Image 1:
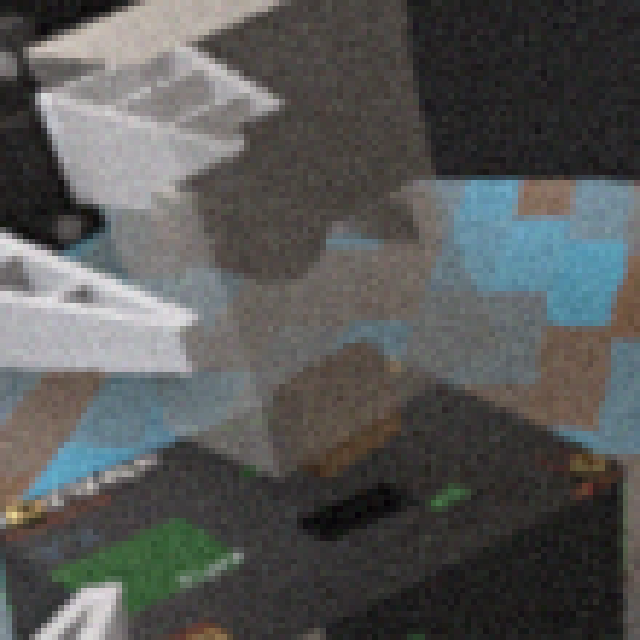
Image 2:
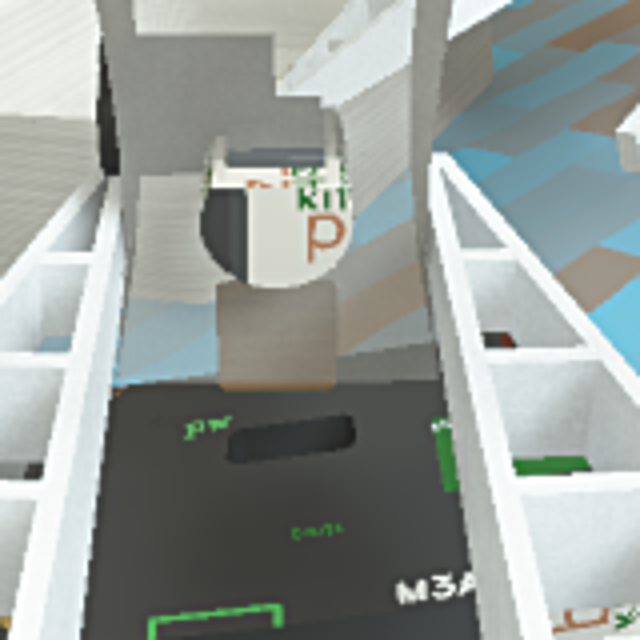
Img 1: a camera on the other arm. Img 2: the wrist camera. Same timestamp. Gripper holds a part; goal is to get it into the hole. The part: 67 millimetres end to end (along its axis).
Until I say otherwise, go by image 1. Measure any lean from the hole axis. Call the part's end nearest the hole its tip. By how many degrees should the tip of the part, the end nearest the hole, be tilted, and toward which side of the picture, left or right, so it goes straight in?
11° to the left
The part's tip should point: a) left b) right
a
